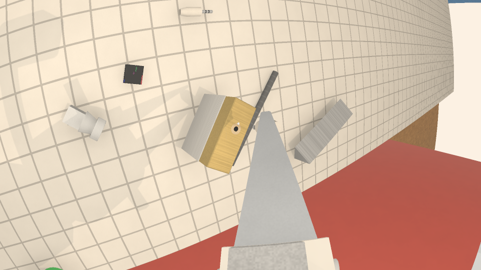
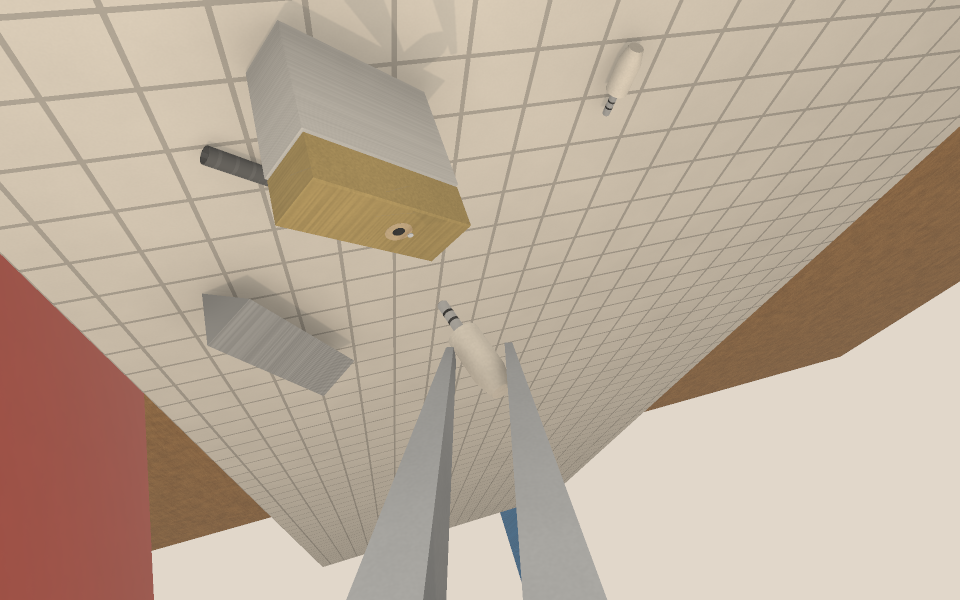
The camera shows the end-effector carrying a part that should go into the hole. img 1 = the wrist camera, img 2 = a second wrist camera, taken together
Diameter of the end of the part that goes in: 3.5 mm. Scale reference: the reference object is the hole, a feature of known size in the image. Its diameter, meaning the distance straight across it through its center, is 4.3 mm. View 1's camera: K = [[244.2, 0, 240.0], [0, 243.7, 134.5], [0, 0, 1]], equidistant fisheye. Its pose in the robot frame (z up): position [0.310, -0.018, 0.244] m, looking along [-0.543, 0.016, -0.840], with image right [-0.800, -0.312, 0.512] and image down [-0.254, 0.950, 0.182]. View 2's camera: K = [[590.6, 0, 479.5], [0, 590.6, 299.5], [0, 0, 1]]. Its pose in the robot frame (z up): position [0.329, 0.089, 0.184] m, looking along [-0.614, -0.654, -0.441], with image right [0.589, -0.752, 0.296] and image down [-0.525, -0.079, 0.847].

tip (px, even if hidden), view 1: (254, 127)
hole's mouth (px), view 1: (236, 128)
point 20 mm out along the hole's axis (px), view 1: (248, 133)
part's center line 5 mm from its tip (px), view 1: (256, 127)
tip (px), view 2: (441, 303)
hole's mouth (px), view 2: (398, 231)
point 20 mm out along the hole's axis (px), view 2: (413, 281)
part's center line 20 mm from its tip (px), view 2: (473, 348)
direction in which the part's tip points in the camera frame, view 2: [-0.50, -0.68, 0.54]
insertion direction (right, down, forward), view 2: [-0.30, -0.85, 0.44]
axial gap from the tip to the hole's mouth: 30.1 mm
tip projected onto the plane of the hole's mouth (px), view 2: (417, 227)
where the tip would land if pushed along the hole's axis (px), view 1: (234, 121)
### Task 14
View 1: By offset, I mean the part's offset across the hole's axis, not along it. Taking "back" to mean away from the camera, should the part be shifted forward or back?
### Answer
back
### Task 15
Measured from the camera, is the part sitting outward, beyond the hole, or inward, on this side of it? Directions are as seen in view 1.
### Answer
Inward
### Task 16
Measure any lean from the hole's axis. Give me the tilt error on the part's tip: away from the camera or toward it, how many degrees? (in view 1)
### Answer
Away from the camera, 16°
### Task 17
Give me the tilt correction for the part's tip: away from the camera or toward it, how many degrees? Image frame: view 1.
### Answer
Toward the camera, 16°
